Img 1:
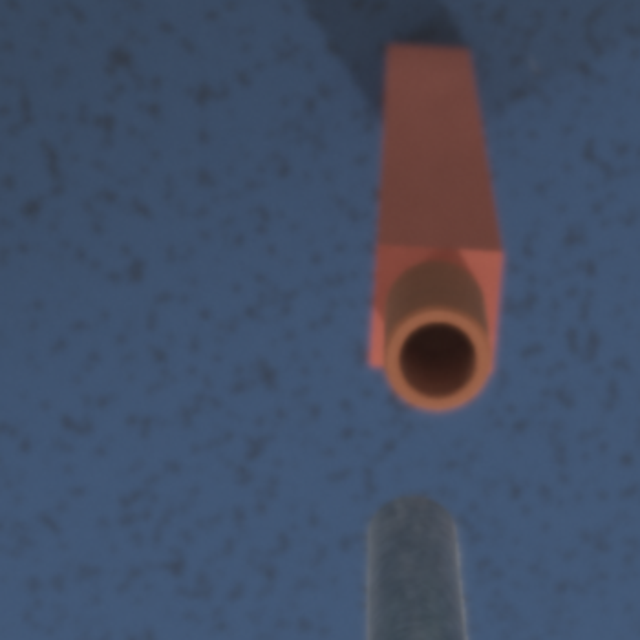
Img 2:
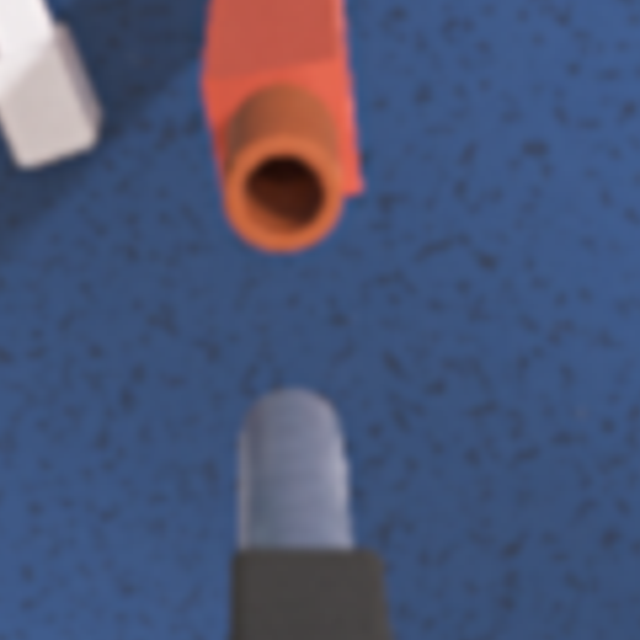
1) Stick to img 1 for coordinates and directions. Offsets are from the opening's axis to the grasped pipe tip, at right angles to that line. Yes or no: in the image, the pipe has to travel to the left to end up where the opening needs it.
No
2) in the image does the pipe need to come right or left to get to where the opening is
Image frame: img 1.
right
